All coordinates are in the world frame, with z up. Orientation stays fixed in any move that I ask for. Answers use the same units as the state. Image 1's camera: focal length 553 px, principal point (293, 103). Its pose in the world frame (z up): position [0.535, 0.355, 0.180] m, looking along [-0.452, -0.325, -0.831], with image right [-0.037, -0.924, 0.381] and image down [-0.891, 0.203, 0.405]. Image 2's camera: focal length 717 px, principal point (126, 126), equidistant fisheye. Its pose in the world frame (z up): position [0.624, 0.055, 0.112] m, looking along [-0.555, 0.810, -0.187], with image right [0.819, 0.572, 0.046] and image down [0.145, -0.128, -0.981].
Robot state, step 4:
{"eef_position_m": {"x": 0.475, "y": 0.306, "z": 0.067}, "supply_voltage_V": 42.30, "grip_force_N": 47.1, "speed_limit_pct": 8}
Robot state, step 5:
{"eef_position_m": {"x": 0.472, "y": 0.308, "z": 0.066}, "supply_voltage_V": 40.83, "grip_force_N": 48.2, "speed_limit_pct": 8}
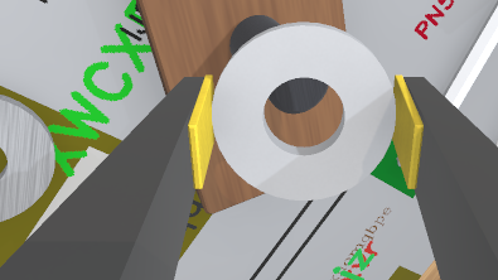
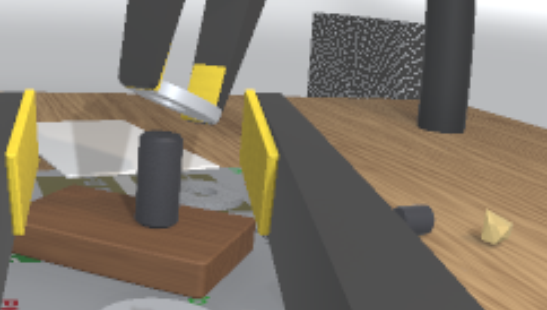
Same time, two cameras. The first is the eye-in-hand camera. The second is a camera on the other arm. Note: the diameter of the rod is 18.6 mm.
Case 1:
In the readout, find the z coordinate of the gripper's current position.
0.066 m
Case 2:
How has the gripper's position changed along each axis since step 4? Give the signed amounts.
{"x": -0.003, "y": 0.002, "z": -0.001}
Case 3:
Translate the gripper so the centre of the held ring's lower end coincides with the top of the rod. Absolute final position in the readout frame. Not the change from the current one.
{"x": 0.473, "y": 0.303, "z": 0.054}
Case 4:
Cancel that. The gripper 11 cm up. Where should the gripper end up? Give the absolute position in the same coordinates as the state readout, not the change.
{"x": 0.472, "y": 0.308, "z": 0.176}
